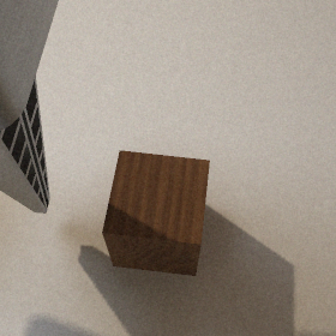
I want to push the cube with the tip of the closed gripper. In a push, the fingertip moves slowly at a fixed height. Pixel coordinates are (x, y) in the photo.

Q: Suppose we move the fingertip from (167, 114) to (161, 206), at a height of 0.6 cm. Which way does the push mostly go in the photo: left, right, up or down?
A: down

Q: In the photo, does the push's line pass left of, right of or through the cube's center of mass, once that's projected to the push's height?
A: Through it

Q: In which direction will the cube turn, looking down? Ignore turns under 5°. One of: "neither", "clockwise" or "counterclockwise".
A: neither
